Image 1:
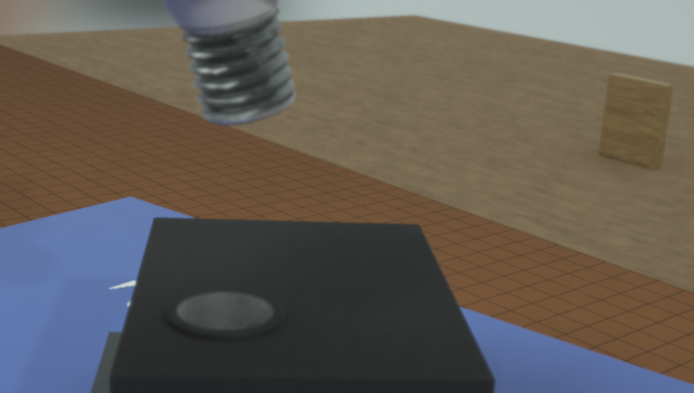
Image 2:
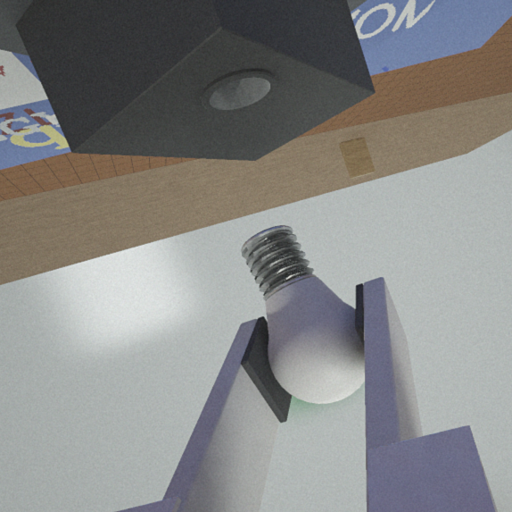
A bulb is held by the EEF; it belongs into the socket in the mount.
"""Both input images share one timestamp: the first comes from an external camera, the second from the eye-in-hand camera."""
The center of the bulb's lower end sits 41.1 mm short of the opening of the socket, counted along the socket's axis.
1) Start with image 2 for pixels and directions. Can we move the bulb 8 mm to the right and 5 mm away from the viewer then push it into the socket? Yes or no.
No. Tilt the bulb's tail end 6° to the left and 15° away from the viewer, pivoting on its leading end. Then make that move, and push it straight in.
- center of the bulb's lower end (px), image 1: [249, 106]
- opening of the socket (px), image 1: [225, 310]
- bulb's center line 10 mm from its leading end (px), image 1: [236, 51]
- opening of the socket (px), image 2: [240, 94]
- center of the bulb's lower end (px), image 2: [266, 239]
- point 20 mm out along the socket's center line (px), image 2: [265, 163]
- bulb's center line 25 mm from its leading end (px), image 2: [304, 315]
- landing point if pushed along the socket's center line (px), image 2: [212, 95]
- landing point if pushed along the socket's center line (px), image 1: [242, 328]
